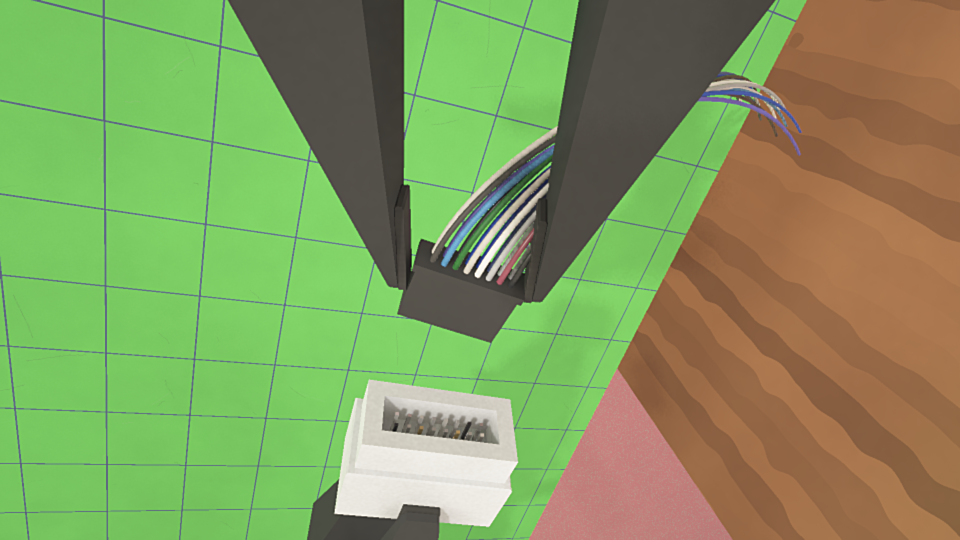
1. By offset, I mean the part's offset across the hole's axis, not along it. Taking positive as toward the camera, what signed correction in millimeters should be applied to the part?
+26.6 mm
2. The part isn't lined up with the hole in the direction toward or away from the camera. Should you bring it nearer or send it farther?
Nearer
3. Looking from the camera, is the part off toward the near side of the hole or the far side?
Far side
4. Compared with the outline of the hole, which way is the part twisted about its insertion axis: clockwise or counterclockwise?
It's twisted clockwise.
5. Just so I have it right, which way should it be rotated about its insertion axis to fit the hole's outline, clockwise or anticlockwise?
Anticlockwise
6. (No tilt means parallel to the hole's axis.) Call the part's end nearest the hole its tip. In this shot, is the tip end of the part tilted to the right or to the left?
It's tilted to the left.
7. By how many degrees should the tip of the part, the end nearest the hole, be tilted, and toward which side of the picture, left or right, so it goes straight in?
5.4° to the right
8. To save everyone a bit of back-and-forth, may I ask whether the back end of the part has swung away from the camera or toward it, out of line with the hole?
Toward
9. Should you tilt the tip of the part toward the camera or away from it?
toward
